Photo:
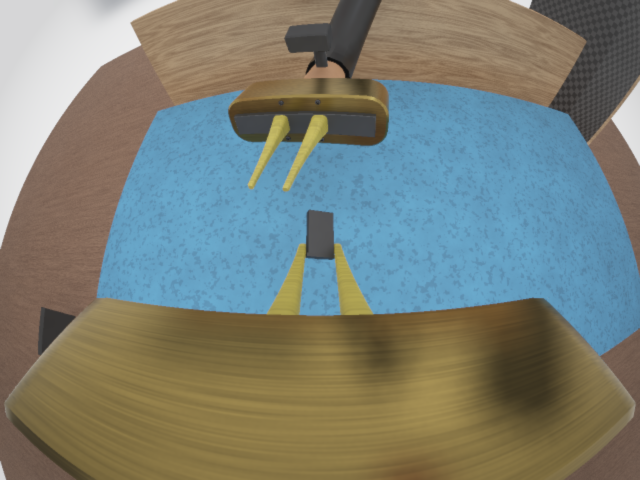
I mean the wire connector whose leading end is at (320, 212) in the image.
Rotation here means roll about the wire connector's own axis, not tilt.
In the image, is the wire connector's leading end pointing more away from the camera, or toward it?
away

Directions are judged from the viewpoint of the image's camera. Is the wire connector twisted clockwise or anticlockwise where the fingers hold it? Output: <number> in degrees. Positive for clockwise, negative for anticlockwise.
19.7

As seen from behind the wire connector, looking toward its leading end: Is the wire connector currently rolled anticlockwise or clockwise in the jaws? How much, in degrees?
19.7° clockwise
